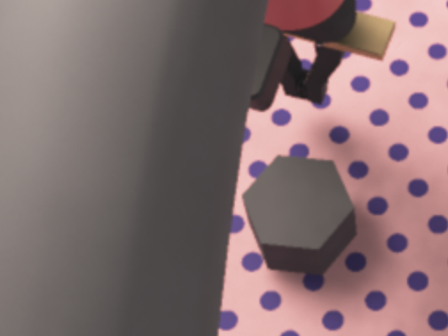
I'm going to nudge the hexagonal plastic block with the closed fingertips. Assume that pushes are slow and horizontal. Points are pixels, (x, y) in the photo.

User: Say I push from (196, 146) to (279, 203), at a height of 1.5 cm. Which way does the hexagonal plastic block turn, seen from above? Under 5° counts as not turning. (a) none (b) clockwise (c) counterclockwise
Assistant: a
